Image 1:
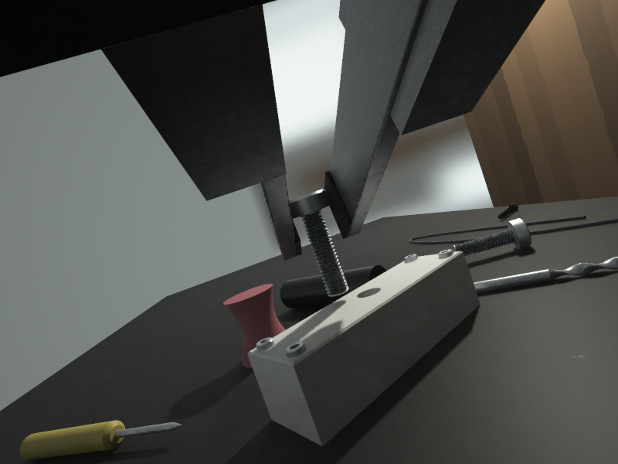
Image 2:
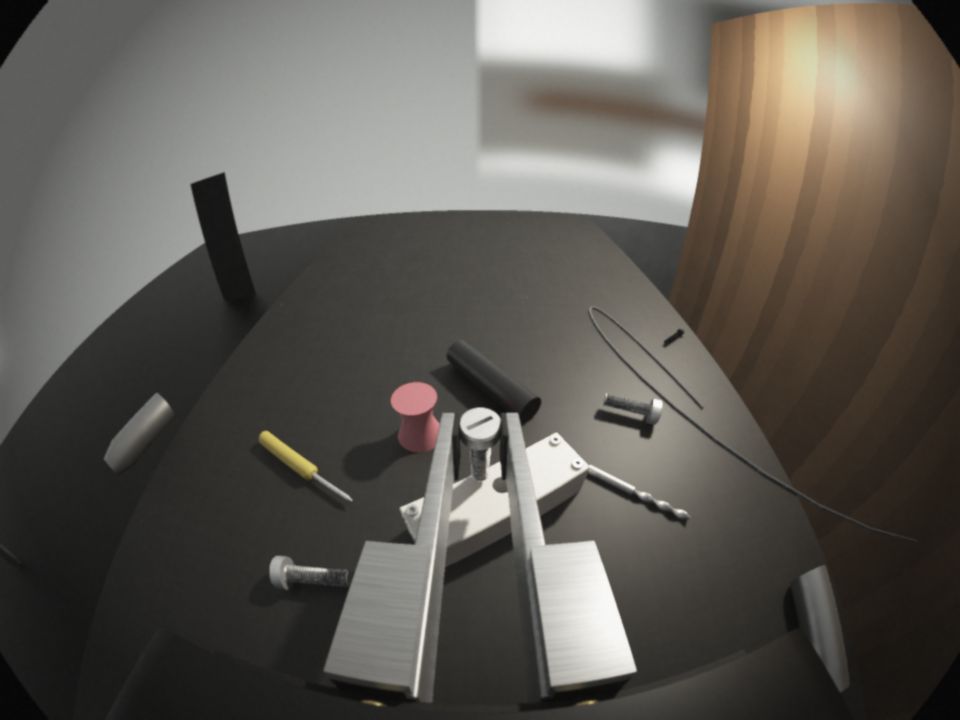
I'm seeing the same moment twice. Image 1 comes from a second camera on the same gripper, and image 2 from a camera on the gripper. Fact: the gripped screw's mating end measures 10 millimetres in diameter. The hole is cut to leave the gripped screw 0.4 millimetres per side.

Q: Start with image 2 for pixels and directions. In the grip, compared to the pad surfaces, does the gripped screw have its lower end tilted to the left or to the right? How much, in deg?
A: 0 deg

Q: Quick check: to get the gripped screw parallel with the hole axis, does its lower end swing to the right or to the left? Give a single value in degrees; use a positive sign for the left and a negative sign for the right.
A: 0

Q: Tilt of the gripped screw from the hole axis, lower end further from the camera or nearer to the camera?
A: Further

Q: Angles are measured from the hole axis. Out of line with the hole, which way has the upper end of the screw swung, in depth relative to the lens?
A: Toward the lens

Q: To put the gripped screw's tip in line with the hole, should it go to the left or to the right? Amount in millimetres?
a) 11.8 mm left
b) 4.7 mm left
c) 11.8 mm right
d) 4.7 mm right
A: c

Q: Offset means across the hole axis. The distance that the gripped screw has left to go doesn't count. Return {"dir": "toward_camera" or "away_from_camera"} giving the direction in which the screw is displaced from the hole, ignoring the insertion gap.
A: {"dir": "away_from_camera"}

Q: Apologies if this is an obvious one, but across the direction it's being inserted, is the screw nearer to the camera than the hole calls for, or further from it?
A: further

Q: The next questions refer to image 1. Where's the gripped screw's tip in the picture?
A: (338, 292)

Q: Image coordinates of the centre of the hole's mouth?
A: (368, 292)

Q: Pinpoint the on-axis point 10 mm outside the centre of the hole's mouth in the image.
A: (361, 270)

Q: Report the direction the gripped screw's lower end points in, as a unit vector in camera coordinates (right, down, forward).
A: [0.33, 0.94, 0.10]

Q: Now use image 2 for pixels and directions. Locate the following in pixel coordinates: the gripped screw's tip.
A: (480, 474)

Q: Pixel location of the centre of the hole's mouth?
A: (502, 484)

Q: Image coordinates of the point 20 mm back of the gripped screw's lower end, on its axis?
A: (480, 453)

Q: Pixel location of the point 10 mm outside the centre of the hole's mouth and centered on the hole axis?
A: (502, 475)

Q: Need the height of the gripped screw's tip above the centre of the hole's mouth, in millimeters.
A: 3.7

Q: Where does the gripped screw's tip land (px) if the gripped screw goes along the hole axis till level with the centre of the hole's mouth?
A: (480, 477)

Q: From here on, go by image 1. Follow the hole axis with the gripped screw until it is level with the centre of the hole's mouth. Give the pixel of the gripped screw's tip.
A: (341, 300)

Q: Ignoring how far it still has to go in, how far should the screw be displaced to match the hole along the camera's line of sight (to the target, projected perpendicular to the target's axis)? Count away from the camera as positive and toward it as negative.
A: -2.8 mm
